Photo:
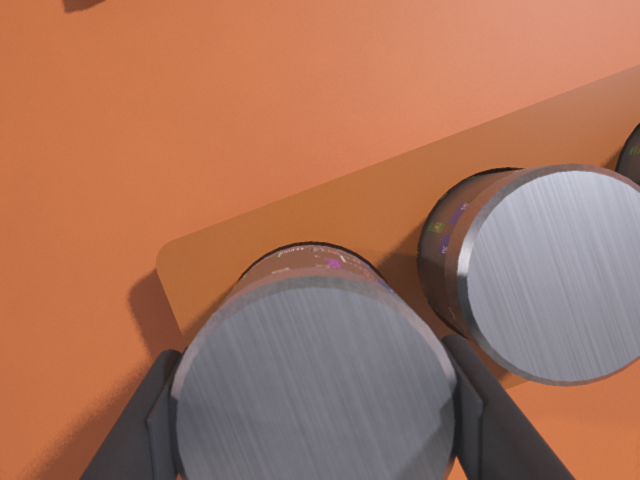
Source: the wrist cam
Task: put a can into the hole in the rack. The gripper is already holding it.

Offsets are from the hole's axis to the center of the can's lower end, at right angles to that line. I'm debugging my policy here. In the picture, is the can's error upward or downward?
Upward
